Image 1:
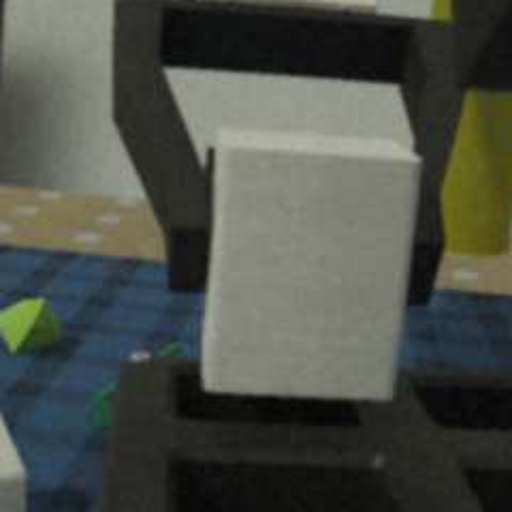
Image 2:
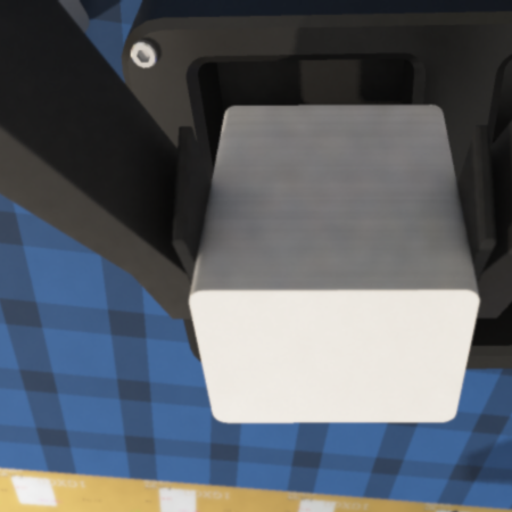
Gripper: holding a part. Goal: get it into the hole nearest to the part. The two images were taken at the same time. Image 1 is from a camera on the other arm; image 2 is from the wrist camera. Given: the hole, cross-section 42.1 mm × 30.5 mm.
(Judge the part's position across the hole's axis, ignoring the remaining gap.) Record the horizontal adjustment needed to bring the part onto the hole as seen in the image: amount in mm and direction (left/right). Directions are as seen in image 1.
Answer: 6 mm left
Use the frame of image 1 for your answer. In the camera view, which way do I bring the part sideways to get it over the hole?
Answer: To the left
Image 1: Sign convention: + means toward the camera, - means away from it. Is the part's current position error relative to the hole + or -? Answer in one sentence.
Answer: The error is +.
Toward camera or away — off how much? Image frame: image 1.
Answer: 3 mm toward the camera.
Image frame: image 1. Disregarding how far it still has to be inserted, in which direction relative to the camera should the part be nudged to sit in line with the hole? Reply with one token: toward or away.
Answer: away
